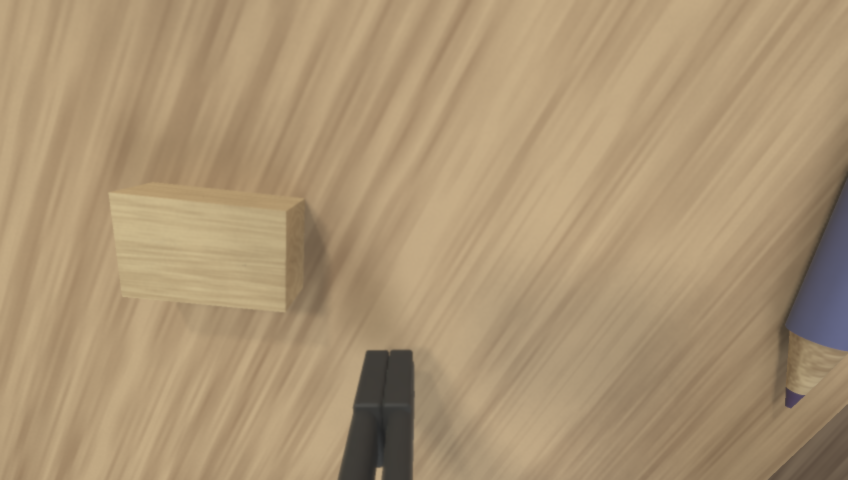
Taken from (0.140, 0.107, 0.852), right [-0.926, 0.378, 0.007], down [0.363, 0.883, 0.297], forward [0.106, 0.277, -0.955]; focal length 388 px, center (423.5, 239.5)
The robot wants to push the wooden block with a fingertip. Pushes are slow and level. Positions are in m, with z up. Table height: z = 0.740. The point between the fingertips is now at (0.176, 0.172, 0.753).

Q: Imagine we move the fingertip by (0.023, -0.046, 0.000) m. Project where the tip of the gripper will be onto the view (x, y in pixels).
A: (245, 272)

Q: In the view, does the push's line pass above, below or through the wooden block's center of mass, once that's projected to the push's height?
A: Through it

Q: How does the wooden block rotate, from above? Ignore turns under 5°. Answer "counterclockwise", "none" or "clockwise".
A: none
